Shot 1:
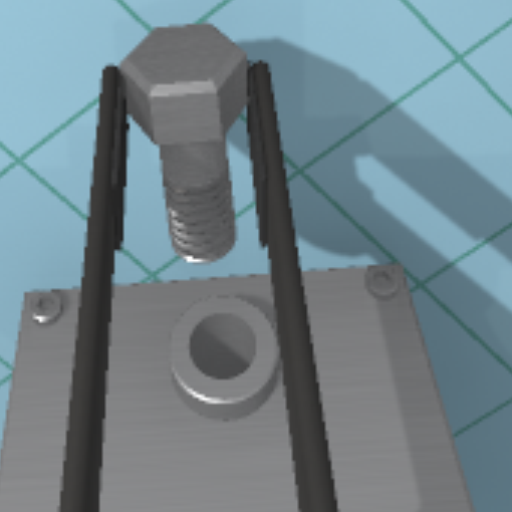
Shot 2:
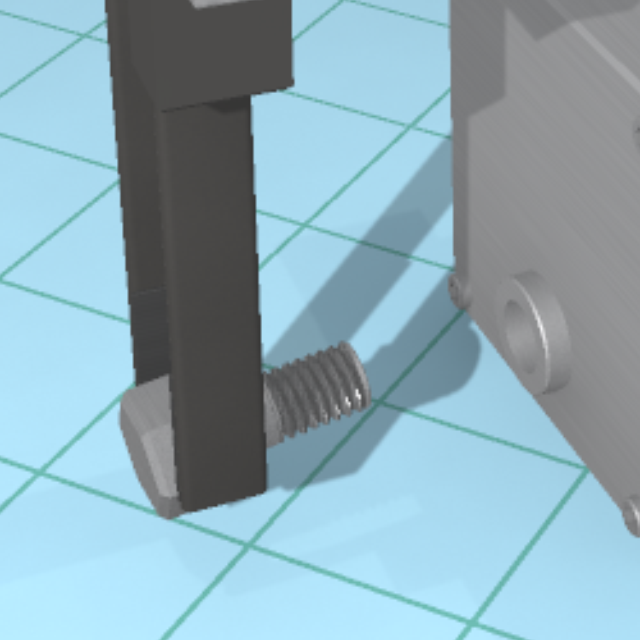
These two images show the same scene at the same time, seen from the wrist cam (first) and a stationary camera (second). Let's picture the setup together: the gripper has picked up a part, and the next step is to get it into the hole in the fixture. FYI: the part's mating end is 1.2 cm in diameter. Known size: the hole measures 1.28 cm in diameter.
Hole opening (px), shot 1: (222, 344)
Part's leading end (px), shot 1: (203, 238)
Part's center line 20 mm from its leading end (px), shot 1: (191, 138)
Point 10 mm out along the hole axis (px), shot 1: (218, 304)
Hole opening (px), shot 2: (520, 336)
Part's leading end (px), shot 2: (357, 374)
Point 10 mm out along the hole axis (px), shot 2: (466, 353)
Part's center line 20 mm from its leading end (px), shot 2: (239, 419)
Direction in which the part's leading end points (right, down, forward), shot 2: [0.85, -0.31, 0.44]
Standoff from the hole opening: 30 mm
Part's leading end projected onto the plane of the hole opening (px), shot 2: (524, 324)
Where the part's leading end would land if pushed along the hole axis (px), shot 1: (215, 364)

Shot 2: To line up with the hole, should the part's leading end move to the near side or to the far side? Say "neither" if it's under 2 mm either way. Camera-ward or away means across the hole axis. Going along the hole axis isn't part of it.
Far side

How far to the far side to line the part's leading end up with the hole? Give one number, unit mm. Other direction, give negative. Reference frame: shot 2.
3

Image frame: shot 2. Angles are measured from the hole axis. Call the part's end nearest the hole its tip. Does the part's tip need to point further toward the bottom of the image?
Yes

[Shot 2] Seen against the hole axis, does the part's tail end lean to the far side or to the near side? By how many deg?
2° to the far side

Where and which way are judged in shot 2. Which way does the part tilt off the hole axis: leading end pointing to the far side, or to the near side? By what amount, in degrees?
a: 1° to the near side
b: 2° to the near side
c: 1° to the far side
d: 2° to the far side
b

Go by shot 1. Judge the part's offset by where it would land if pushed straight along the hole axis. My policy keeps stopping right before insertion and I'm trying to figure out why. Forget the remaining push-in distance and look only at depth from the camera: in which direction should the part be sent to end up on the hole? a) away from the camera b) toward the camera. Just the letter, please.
a
